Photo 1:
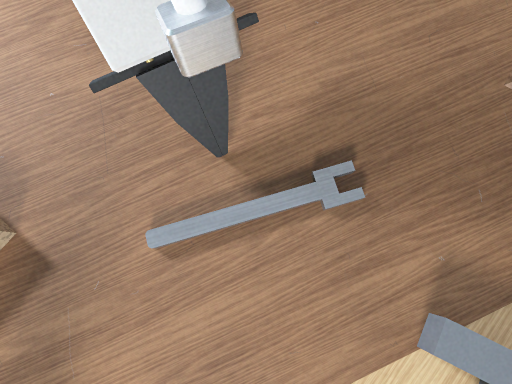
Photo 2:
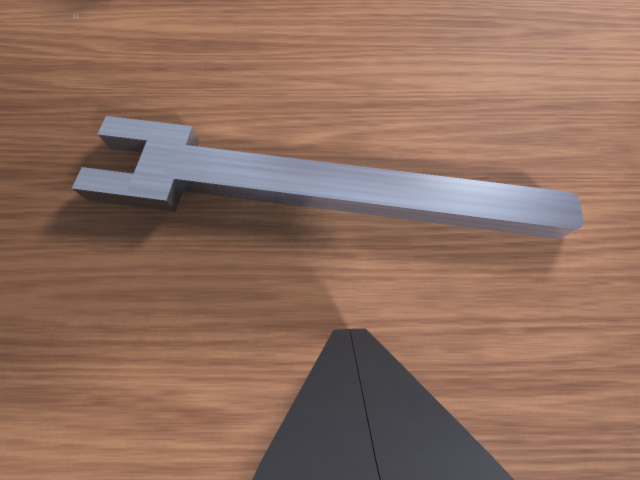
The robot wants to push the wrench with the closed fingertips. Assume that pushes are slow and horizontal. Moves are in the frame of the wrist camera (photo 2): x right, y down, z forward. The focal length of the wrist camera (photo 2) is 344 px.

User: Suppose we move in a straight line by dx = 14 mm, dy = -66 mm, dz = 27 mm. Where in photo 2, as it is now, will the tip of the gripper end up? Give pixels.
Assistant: (382, 133)

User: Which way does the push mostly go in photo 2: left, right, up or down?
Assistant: up

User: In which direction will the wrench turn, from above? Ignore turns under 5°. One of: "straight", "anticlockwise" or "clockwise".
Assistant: anticlockwise
